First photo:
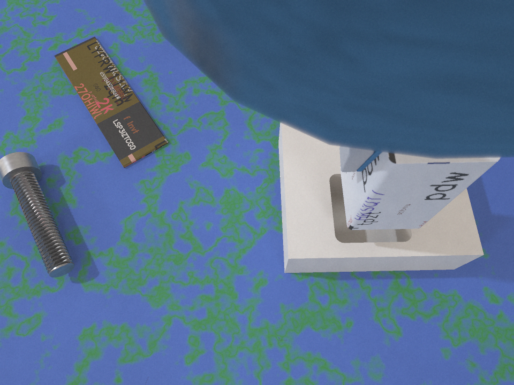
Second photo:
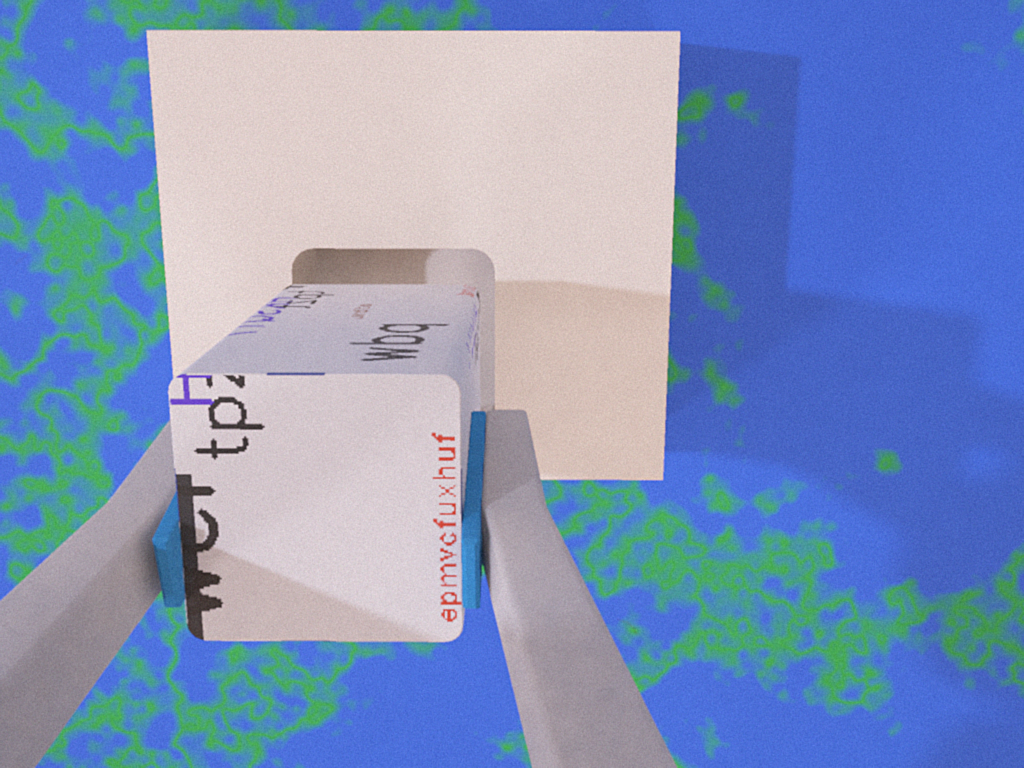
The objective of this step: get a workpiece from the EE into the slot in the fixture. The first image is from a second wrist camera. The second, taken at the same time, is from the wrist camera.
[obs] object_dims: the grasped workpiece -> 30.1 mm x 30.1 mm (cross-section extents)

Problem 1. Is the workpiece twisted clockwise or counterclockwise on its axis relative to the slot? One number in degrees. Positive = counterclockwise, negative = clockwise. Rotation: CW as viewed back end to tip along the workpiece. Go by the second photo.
0

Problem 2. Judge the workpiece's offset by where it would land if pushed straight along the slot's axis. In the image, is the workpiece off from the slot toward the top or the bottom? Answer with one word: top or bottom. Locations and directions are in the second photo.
bottom

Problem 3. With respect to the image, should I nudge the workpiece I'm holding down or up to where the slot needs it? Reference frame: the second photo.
up

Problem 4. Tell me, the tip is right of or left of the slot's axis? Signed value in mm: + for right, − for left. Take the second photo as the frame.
-0.1

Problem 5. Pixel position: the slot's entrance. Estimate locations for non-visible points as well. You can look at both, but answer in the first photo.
(369, 206)

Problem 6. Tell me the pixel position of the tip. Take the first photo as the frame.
(379, 194)

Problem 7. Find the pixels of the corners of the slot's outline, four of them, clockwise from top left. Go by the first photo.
(328, 173), (400, 172), (413, 241), (335, 243)

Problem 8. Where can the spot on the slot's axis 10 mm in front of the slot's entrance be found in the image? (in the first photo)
(375, 197)

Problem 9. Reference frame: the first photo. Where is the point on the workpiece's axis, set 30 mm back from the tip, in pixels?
(403, 160)

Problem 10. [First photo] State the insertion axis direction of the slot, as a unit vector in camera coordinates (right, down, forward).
[0.01, 0.40, 0.91]

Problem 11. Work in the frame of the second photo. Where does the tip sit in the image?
(383, 380)

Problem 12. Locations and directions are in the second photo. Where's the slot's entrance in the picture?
(395, 348)

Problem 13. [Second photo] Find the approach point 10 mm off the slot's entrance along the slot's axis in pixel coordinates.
(388, 361)

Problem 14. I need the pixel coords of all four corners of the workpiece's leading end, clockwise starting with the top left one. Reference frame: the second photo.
(281, 284), (479, 284), (480, 472), (290, 472)

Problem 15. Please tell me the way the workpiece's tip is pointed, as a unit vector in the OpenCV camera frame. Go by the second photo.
[0.01, -0.25, 0.97]

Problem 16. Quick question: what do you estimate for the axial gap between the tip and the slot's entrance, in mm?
16.6 mm

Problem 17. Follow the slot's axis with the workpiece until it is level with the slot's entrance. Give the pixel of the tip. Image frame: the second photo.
(394, 356)

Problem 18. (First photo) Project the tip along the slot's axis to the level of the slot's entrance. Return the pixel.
(369, 209)
